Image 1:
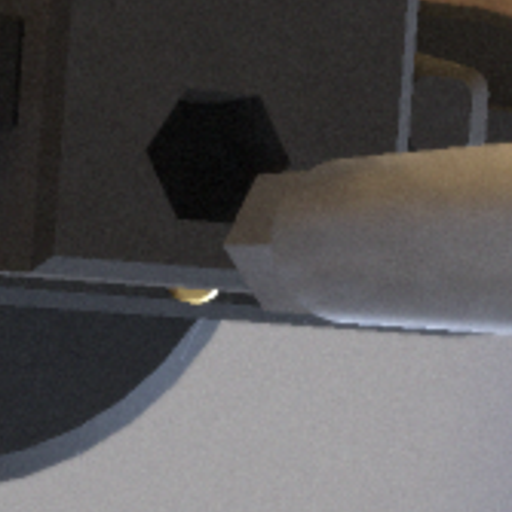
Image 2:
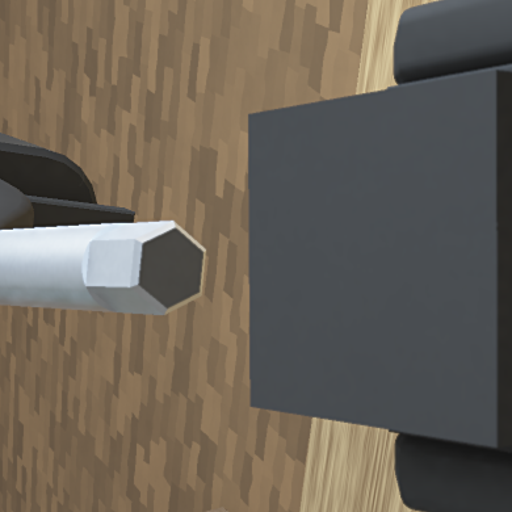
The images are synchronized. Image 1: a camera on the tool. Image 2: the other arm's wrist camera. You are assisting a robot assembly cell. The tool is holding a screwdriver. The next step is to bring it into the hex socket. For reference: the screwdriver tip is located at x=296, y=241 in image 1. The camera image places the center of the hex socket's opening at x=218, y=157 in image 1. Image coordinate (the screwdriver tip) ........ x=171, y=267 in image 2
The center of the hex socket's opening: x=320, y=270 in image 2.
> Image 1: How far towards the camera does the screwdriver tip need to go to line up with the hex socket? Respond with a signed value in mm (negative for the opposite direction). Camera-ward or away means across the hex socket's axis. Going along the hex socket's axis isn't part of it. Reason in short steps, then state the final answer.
Image 1: tip at x=296, y=241, hex socket at x=218, y=157
Image 2: tip at x=171, y=267, hex socket at x=320, y=270
Let g be the gap along the axis, d the offset away from image 1's camera, and s the offset downward in image 1
s ≈ 5.5 mm
In image 1 it looks 3.9 mm out along the axis: 0.28 g + 0.96 d - 0.05 s = 3.9
In image 2 it looks 14.4 mm out along the axis: 0.6 g - 0.1 d + 0.8 s = 14.4
Solving: g = 16.6 mm, d = -0.5 mm
So: -0.5
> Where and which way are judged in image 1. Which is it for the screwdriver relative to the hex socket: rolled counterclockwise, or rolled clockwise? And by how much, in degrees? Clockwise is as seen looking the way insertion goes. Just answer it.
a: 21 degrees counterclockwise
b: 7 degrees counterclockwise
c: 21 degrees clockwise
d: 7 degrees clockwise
b
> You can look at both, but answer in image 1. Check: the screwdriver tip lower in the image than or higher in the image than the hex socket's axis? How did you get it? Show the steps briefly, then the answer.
Tip at x=296, y=241, hex socket at x=218, y=157
Gap along the axis ≈ 16.7 mm
Pushed straight in, it lands at x=216, y=242
Its miss has a component of 85.1 px down in the image
Scale that way ≈ 15.58 px/mm
Offset = 85.1 / 15.58 = 5.5 mm
So: Lower
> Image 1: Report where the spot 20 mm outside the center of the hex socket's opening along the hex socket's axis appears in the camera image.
x=316, y=146
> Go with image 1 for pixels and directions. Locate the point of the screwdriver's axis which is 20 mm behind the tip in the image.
x=412, y=239
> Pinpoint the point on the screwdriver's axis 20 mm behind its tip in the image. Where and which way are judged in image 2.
x=79, y=267
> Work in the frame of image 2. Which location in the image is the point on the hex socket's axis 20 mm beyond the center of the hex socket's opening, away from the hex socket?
x=202, y=270
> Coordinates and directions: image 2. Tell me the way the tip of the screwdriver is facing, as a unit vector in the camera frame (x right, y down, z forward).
[0.57, 0.02, -0.82]
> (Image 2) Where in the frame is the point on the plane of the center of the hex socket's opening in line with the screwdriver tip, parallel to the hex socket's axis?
x=269, y=268
